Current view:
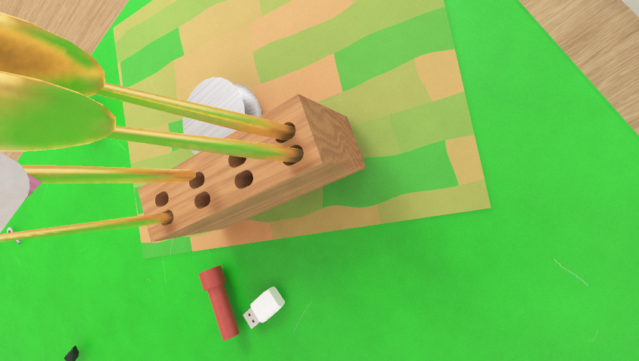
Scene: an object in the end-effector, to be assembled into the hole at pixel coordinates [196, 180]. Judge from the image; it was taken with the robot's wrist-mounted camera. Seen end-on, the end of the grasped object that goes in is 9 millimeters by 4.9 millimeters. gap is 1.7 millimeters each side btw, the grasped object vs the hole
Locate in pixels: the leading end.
[192, 176]
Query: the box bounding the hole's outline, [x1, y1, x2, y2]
[189, 171, 204, 189]
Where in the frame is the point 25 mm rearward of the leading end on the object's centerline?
[147, 175]
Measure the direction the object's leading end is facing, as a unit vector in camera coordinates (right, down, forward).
[0.45, 0.00, 0.90]
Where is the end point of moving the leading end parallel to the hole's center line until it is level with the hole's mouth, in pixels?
[204, 176]
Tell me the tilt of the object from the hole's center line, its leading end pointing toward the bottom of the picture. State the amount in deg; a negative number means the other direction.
0
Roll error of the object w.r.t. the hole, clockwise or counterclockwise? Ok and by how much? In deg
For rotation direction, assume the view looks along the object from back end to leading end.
4° counterclockwise
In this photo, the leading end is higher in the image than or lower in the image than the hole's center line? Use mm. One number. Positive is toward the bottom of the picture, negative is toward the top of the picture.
-2
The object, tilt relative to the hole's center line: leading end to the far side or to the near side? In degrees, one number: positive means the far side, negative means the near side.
0
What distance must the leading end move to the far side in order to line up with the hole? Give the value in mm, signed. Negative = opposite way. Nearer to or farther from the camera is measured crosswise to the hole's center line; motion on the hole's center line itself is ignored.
6
